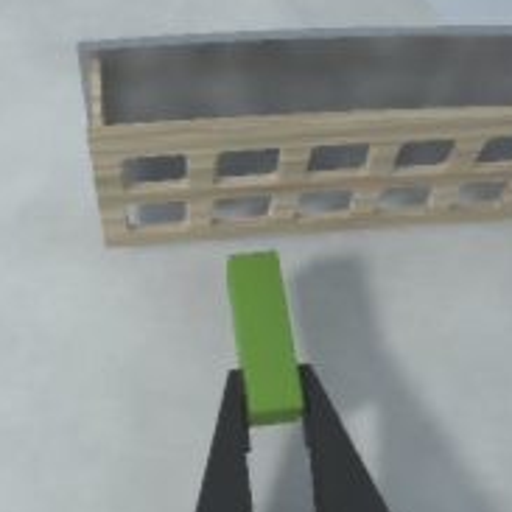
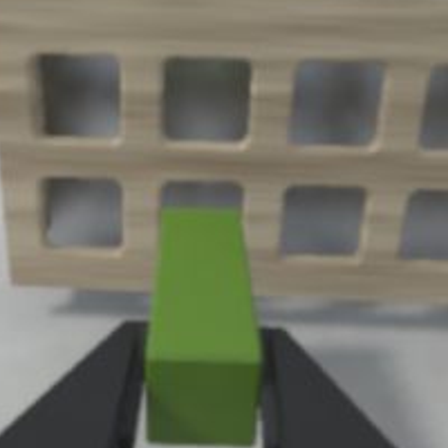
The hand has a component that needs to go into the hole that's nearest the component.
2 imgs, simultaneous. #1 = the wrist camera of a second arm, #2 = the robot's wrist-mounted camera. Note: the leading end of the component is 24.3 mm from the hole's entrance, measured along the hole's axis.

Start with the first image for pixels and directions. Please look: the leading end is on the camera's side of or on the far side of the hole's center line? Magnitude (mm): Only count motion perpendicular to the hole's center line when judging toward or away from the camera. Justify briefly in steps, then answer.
The first image: leading end at (250, 262), hole at (242, 212)
The second image: leading end at (200, 242), hole at (201, 221)
Let g be the gap along the axis, d the offset away from the first image's camera, and s the offset to the right in the first image
s ≈ 0.7 mm
In the first image it looks 18.7 mm out along the axis: 0.89 g + 0.46 d = 18.7
In the second image it looks 5.0 mm out along the axis: 0.44 g + 0.89 d - 0.12 s = 5.0
Solving: g = 24.3 mm, d = -6.3 mm
Answer: Camera's side, 6.3 mm
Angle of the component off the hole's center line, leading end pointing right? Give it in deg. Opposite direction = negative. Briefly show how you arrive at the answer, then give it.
Leading end at (250, 262)
50 mm back along its center line: (271, 392)
If it were straight, that would be at (267, 394)
The difference has a component of 4.1 px right
At about 2.92 px/mm, that's 4.1 / 2.92 = 1.4 mm
Its tail end leans asin(1.4 / 50) = 2° that way, so its leading end points left
Answer: -2
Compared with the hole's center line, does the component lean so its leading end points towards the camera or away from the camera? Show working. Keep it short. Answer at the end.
If it were straight, the component would be seen about 66° from end-on
It's seen about 64° from end-on
Its tail end leans 66 - 64 = 2° towards the camera, so its leading end points away from the camera
Answer: Away
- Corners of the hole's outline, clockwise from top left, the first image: (214, 200), (273, 196), (268, 223), (212, 227)
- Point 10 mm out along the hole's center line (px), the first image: (245, 235)
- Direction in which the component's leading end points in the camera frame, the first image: [-0.12, -0.88, 0.45]
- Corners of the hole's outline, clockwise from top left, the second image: (161, 182), (245, 185), (240, 259), (160, 256)
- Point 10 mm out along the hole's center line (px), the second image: (201, 238)
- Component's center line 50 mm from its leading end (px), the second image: (202, 370)
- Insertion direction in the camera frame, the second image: [0.05, -0.44, 0.90]
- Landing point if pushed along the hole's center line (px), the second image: (202, 200)
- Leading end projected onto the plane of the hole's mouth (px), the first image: (243, 204)
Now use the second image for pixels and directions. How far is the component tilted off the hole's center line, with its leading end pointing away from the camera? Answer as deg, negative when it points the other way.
2
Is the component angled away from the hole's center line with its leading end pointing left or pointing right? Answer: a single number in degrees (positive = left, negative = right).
1
